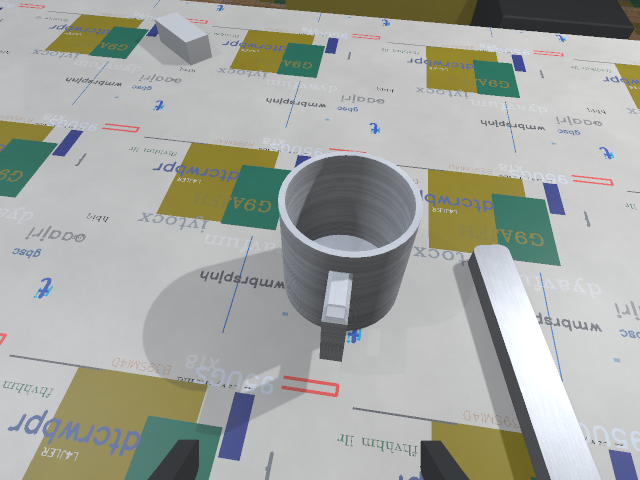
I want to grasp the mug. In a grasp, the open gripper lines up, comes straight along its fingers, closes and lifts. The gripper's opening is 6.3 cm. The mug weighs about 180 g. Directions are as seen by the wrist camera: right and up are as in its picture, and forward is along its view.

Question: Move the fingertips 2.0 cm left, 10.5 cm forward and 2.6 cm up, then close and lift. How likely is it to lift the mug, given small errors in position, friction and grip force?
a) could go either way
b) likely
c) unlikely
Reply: c

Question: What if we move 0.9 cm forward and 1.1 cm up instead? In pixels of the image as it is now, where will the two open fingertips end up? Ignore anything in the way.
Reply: (206, 403) and (413, 404)

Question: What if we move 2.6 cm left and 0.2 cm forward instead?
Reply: (108, 450) and (327, 451)

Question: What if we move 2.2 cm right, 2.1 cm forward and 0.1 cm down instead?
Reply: (282, 425) and (470, 426)

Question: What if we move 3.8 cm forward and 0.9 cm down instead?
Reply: (227, 427) and (396, 428)

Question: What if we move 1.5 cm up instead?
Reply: (198, 400) and (420, 401)

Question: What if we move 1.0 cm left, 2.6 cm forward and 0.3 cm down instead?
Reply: (189, 424) and (373, 425)
